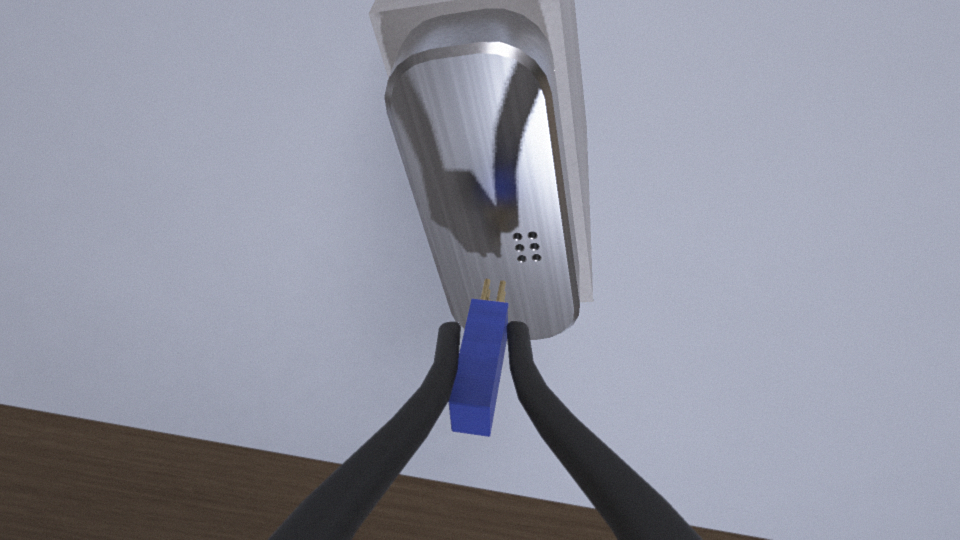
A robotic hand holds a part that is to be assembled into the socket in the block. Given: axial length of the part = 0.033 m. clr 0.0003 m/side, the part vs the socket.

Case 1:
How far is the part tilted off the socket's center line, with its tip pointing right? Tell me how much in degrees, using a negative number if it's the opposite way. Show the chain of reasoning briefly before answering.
Tip at (495, 291)
30 mm back along its center line: (472, 405)
If it were straight, that would be at (483, 400)
The difference has a component of 10.6 px left
At about 5.05 px/mm, that's 10.6 / 5.05 = 2.1 mm
Its rear end leans asin(2.1 / 30) = 4° that way, so its tip points right
Answer: 4

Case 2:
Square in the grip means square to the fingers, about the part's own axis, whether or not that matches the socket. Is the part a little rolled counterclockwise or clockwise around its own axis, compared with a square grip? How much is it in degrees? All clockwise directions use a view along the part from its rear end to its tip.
counterclockwise, 1°

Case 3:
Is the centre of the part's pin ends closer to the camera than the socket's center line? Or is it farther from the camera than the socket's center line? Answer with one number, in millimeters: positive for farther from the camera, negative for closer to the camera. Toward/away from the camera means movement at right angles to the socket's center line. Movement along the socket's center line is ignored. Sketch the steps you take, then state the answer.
Tip at (495, 291), socket at (527, 247)
Gap along the axis ≈ 10.5 mm
Pushed straight in, it lands at (498, 260)
Its miss has a component of 15.3 px farther from the camera
Scale that way ≈ 3.11 px/mm
Offset = 15.3 / 3.11 = 4.9 mm
Answer: 4.9

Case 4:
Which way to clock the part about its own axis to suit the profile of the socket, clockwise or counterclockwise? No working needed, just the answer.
counterclockwise

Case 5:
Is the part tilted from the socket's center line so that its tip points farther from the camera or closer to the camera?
closer
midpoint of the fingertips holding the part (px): (483, 328)
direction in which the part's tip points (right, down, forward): [0.16, -0.74, 0.66]
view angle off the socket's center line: 42°
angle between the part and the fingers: 30°
